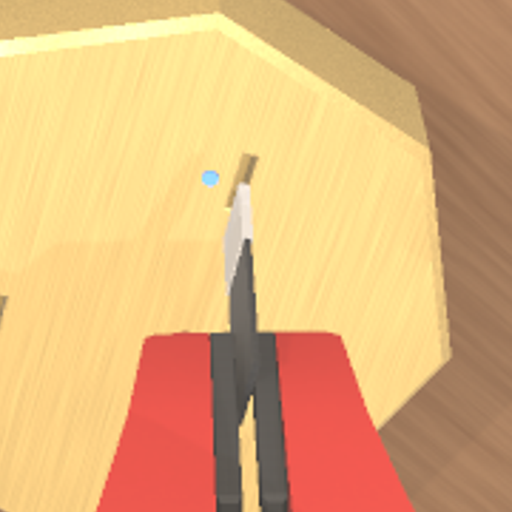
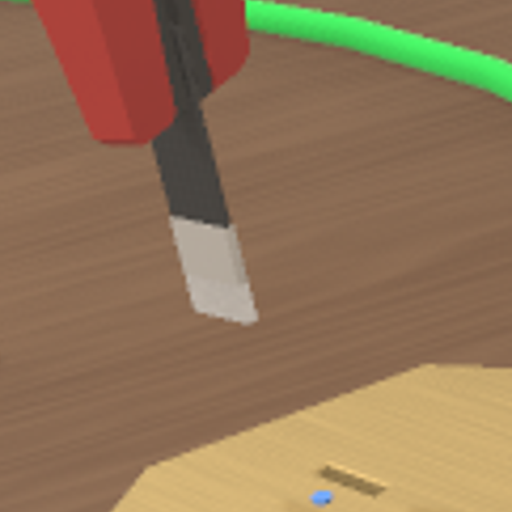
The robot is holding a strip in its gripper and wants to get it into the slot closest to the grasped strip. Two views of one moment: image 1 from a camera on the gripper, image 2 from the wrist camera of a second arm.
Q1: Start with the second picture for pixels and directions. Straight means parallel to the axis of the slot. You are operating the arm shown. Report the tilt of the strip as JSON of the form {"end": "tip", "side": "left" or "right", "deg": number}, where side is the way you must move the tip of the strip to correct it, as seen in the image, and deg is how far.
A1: {"end": "tip", "side": "left", "deg": 2}
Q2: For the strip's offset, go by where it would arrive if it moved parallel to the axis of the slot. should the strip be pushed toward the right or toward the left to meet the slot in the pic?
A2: toward the right
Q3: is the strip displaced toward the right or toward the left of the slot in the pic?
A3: toward the left
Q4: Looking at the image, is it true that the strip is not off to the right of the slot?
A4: Yes
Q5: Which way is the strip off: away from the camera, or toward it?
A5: away
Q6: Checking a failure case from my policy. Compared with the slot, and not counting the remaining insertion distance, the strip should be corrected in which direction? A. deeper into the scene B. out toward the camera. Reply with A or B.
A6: B
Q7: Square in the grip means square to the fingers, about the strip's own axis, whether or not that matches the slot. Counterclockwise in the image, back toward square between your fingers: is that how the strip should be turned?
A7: Yes
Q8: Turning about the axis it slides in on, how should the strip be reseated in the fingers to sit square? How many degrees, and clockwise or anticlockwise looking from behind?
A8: 13 degrees anticlockwise
